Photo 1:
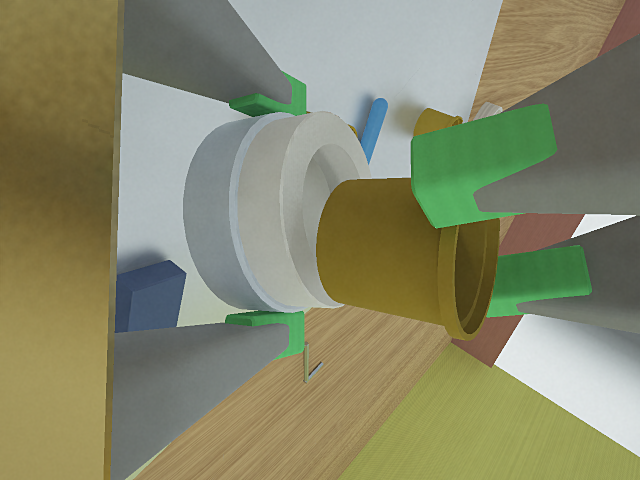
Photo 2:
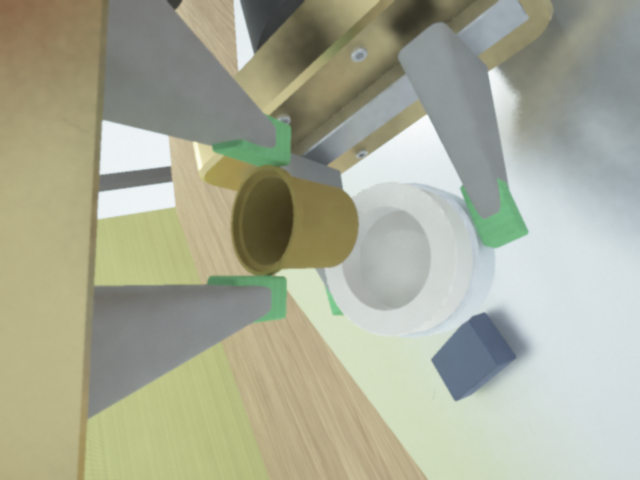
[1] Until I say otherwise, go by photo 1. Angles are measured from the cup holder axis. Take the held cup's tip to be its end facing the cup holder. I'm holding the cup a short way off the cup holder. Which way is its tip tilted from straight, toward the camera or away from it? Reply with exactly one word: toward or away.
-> away
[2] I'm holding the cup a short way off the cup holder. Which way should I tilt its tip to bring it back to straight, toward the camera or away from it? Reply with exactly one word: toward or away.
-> toward
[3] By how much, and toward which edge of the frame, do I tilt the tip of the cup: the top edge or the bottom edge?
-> 6° toward the bottom edge
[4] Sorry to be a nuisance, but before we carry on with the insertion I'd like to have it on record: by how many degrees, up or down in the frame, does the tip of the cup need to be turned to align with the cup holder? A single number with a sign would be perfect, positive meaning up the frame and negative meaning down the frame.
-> -6°
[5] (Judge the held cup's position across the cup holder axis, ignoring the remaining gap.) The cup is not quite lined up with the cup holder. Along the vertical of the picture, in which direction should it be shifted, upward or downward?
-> Upward
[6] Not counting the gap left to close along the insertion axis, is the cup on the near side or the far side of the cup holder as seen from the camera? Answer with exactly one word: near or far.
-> near
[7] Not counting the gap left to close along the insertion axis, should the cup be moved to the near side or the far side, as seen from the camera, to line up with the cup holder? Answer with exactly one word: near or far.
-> far
